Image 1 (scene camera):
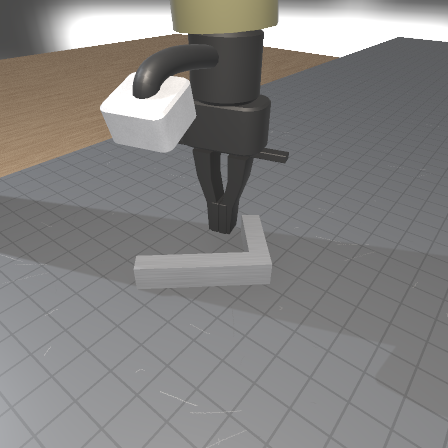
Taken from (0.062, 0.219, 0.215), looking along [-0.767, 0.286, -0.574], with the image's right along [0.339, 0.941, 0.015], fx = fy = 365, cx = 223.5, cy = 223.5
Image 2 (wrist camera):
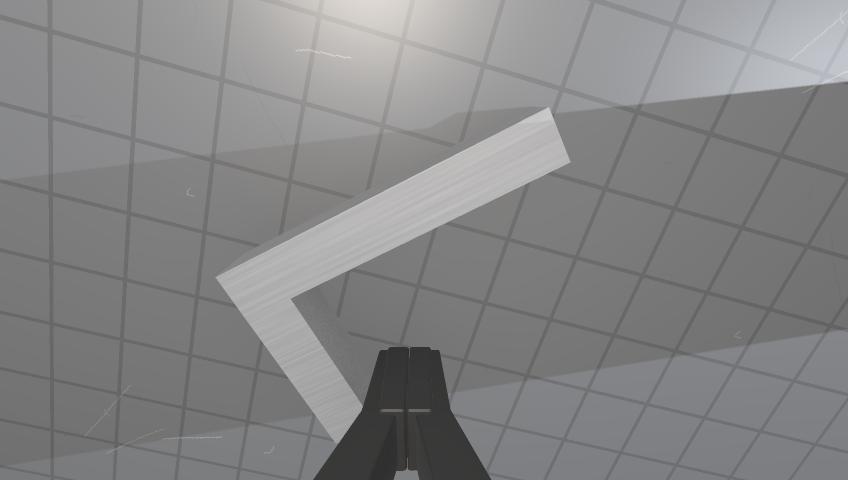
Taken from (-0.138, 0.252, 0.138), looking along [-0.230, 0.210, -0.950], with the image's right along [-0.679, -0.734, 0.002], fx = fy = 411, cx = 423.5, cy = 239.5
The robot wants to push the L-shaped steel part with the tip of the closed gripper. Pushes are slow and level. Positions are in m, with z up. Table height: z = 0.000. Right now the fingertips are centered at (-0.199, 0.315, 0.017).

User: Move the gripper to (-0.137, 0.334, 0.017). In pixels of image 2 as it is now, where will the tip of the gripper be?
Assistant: (233, 285)

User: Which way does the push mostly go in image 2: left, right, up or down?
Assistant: left

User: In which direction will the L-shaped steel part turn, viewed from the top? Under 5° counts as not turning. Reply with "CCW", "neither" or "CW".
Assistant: CW
